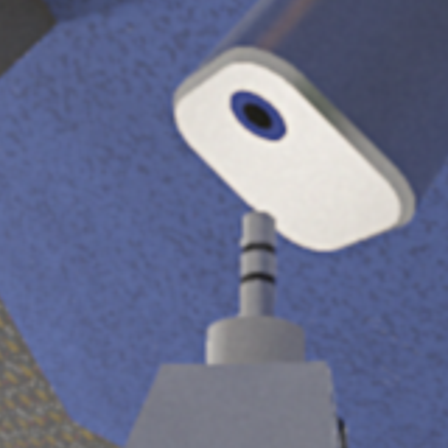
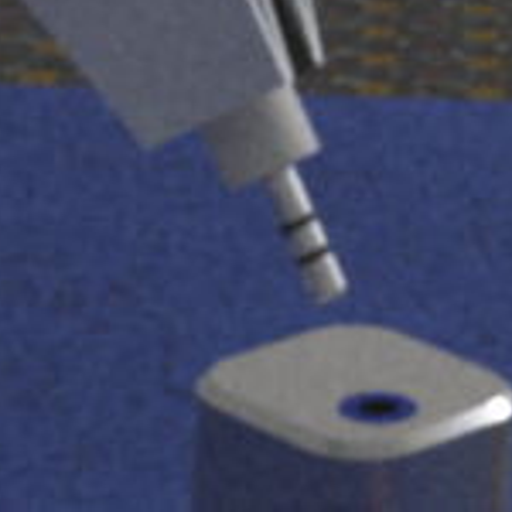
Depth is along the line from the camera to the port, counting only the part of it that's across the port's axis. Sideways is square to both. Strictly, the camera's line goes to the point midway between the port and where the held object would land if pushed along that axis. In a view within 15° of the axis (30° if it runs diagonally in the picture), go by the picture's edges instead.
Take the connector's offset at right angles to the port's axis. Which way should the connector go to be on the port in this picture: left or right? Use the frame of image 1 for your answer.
left
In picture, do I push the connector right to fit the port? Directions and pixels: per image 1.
No
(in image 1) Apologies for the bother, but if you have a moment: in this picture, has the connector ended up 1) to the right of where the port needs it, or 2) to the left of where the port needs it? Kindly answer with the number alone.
1
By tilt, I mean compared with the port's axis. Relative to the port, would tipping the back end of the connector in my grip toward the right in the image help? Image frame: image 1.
No
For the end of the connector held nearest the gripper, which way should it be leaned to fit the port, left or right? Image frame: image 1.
left
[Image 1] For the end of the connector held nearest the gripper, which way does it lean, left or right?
right
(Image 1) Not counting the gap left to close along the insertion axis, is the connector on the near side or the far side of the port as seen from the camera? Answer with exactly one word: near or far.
far
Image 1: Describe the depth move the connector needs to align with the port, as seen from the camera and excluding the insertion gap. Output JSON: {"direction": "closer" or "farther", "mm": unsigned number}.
{"direction": "closer", "mm": 1.0}
